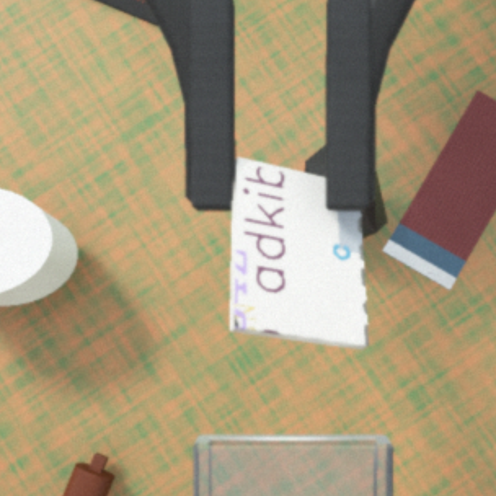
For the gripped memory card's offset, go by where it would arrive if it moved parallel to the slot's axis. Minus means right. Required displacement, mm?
1.3 mm
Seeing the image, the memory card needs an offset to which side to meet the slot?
The left
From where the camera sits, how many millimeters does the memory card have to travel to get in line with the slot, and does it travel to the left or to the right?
1.3 mm, to the left
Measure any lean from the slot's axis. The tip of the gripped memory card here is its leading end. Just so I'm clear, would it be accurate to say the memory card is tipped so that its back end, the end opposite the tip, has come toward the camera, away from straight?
No
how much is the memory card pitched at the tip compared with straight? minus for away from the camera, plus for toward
+26.6°
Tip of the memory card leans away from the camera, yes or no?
No
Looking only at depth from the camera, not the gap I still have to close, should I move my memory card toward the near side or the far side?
Toward the near side.
